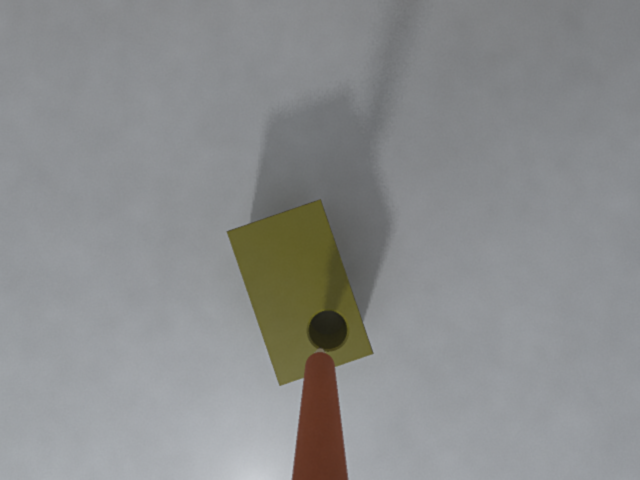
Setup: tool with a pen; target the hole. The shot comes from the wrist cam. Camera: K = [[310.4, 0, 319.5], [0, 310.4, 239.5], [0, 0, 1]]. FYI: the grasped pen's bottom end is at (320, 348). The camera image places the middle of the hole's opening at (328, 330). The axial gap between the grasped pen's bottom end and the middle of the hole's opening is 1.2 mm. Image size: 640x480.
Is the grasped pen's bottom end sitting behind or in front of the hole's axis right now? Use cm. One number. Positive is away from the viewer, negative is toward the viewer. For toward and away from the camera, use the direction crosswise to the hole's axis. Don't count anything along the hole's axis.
0.70

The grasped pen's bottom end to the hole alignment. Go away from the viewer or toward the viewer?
toward
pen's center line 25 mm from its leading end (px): (320, 374)
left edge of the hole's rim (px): (308, 331)
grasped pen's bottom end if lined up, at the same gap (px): (328, 331)
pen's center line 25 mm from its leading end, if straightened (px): (320, 374)
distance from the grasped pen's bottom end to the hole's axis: 0.79 cm
